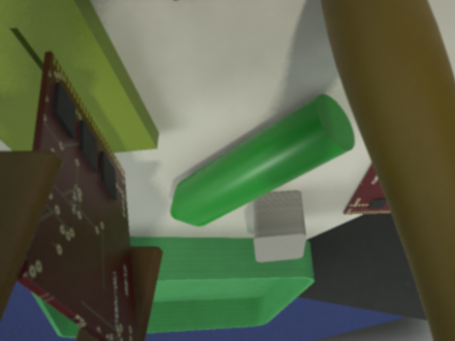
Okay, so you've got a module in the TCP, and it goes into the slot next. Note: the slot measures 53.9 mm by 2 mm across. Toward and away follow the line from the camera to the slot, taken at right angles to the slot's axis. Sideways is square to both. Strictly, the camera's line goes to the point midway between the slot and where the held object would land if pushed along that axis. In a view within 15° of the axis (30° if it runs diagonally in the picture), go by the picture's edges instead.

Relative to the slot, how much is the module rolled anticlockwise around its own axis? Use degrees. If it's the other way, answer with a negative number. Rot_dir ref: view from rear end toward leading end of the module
0
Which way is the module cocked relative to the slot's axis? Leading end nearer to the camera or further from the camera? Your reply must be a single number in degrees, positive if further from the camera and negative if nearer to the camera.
15
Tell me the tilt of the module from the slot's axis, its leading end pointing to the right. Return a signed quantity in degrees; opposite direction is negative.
-9
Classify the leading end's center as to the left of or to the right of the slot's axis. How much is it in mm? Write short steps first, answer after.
Leading end at [90, 120], slot at [61, 92]
Gap along the axis ≈ 11.7 mm
Pushed straight in, it lands at [98, 91]
Its miss has a component of 35.3 px to the right
Scale that way ≈ 3.51 px/mm
Offset = 35.3 / 3.51 = 10.1 mm
=> 10.1 mm right
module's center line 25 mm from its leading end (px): [91, 182]
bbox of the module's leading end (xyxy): [46, 52, 123, 170]
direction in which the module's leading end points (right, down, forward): [-0.37, -0.65, 0.67]
